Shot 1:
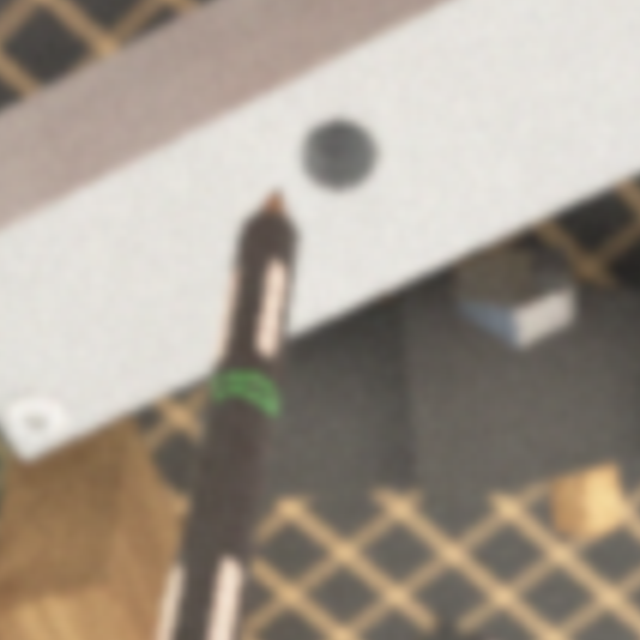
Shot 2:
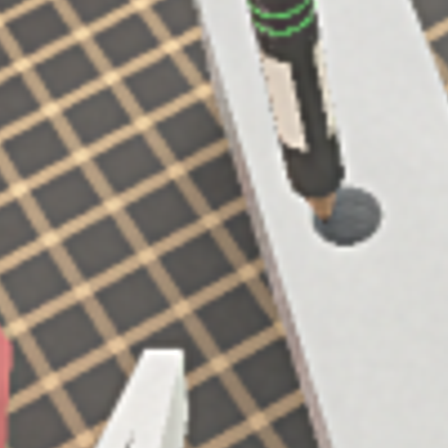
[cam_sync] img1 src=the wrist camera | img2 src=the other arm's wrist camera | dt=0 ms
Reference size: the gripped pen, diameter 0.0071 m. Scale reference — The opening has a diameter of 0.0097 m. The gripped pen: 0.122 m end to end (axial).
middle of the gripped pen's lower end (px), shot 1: (277, 189)
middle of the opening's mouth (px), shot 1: (338, 155)
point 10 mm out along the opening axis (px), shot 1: (339, 194)
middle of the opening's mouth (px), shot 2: (346, 216)
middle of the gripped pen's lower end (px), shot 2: (325, 221)
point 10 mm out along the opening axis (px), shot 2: (341, 174)
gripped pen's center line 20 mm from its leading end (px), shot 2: (308, 139)
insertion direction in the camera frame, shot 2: [0.02, 0.57, 0.82]
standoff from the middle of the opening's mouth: 9.5 mm
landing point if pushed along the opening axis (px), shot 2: (331, 260)
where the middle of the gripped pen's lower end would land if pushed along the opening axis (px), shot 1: (277, 153)
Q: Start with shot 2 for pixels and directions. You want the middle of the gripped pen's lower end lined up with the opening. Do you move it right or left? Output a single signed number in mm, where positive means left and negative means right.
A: -2.8
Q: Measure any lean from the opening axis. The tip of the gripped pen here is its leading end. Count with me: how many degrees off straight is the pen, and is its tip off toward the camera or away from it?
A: 3.5 degrees, away from the camera.
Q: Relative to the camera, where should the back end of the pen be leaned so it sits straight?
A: Away from the camera
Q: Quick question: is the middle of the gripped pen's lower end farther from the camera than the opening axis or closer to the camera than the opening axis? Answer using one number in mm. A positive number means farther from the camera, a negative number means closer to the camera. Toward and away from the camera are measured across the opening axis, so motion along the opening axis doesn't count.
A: -6.7
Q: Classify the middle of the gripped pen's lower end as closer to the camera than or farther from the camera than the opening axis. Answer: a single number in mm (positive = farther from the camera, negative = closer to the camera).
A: -6.7
